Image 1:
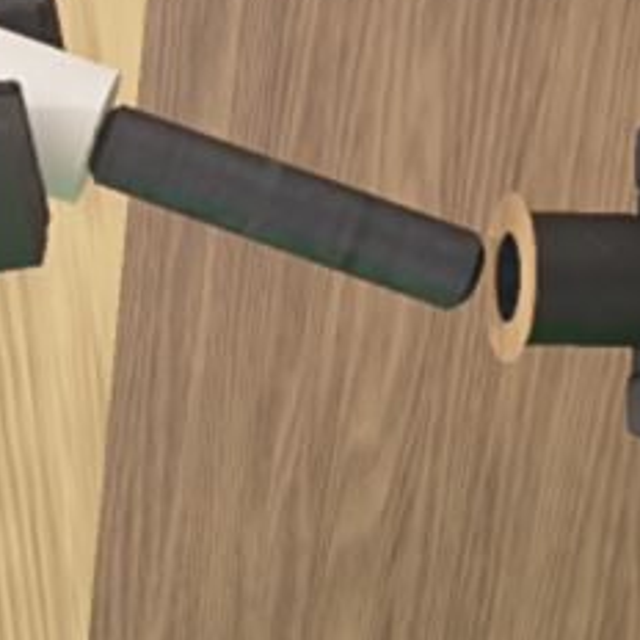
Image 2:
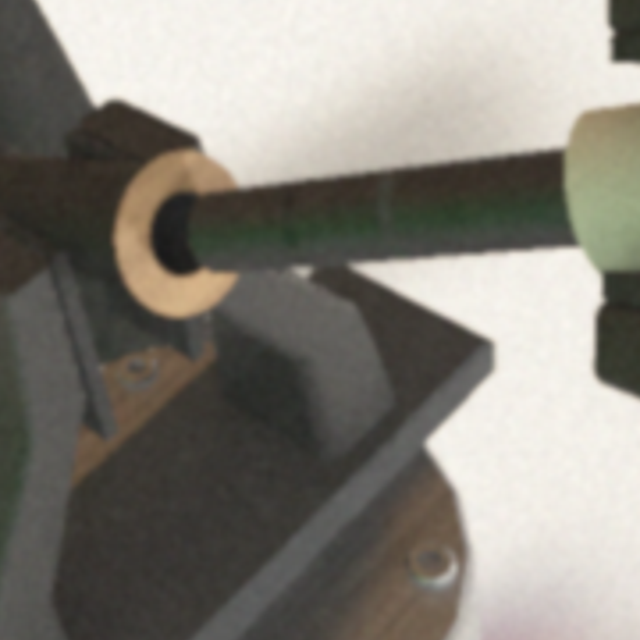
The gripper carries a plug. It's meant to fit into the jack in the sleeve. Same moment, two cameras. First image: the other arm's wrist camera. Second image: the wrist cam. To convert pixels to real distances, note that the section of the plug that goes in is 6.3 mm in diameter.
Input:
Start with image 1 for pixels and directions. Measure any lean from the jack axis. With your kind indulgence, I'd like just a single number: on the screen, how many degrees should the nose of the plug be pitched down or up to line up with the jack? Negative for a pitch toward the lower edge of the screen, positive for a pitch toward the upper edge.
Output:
+18°
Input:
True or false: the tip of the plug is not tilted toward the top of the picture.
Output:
True
